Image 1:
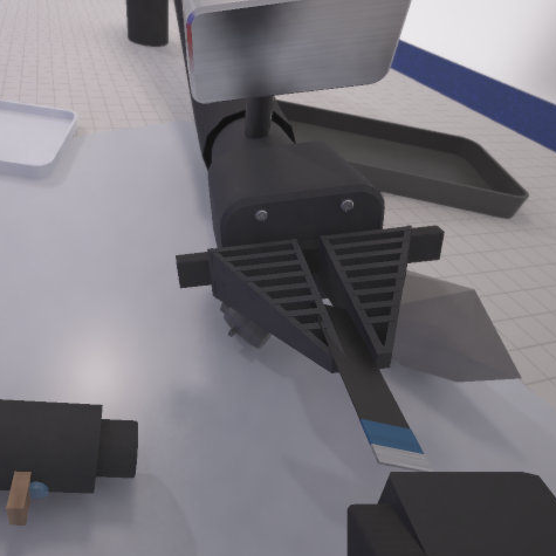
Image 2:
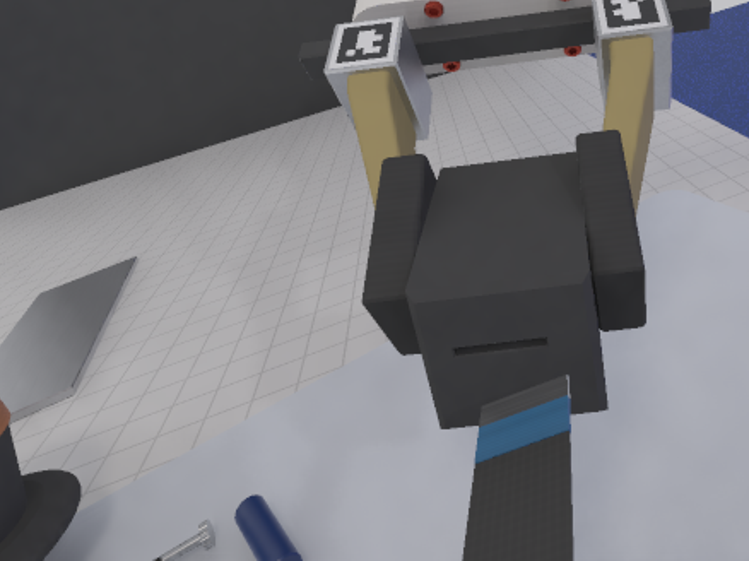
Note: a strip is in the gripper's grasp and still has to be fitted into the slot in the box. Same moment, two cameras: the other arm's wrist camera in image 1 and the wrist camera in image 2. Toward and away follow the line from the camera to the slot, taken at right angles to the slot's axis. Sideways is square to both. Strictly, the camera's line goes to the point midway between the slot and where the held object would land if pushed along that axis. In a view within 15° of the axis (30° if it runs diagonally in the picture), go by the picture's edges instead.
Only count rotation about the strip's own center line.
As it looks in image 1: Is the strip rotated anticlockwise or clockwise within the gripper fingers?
Clockwise
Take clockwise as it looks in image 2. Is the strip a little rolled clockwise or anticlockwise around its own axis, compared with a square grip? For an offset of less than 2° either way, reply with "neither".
Anticlockwise
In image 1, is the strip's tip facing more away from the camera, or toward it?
Toward
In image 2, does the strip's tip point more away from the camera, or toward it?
Away
